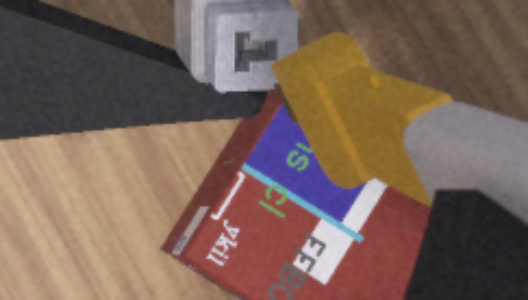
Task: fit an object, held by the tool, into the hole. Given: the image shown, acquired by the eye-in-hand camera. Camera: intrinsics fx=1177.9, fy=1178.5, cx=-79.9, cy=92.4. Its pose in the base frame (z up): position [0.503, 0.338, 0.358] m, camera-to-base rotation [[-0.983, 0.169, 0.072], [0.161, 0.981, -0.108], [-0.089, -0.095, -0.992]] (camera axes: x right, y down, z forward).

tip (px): (300, 93)
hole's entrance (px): (256, 51)
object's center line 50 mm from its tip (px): (477, 169)
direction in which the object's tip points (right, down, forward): [0.03, -0.12, 0.99]
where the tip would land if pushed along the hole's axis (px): (261, 52)

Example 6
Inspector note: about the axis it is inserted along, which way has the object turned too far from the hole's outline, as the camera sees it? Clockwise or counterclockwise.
counterclockwise

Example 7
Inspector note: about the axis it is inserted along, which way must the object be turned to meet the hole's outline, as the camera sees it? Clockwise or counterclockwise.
clockwise

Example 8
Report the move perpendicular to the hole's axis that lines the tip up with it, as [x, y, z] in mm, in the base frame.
[0.6, -0.3, 0.1]

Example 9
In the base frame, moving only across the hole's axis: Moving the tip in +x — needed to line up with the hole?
yes

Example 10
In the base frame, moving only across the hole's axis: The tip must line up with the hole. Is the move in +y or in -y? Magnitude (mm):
-y, 0.3 mm

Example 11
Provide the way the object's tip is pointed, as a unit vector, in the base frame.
[0.02, -0.23, -0.97]

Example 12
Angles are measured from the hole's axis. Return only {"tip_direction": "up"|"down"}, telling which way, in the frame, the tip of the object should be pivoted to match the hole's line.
{"tip_direction": "up"}

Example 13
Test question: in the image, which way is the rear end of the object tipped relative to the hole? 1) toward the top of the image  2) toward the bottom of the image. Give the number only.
1
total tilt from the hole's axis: 9.9 deg
